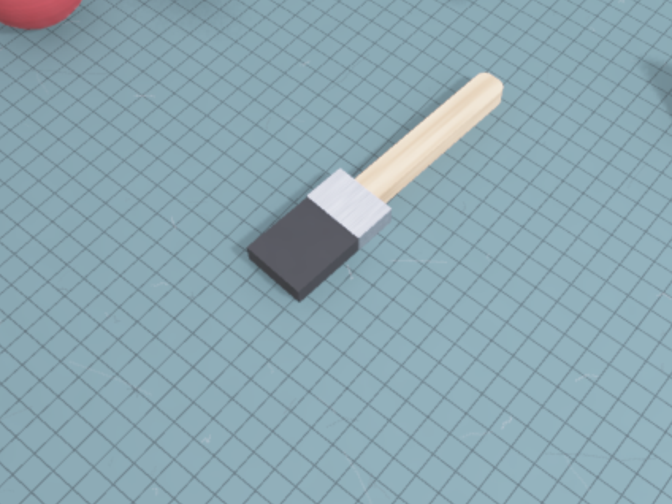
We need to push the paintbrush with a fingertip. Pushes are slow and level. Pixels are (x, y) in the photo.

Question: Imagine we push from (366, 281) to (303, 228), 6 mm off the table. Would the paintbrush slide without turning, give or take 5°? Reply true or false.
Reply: false
